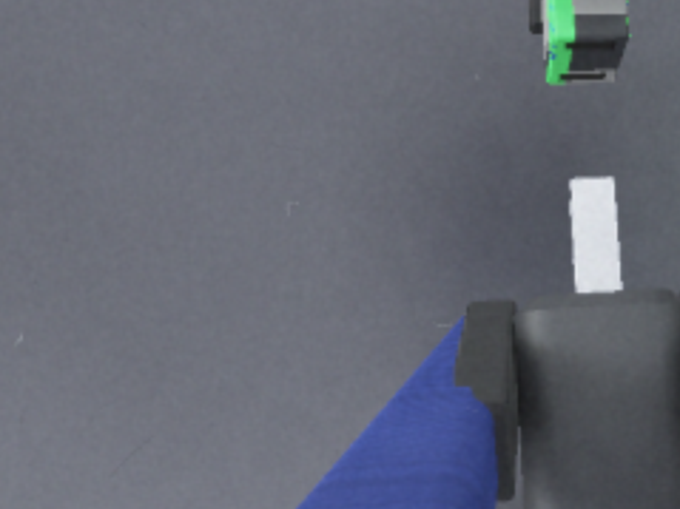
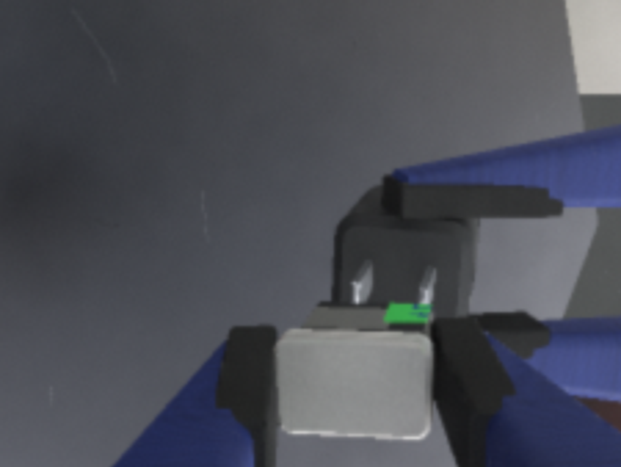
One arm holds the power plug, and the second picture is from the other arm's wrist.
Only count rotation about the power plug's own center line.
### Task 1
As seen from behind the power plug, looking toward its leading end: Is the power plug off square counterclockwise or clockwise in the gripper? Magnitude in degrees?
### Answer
0.0°
